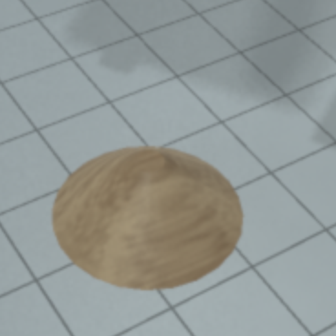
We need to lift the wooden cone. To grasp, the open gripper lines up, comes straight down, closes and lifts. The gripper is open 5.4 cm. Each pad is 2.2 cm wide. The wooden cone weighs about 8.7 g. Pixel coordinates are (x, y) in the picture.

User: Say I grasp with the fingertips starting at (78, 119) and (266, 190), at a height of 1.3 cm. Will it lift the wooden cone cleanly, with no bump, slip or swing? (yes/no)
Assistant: no
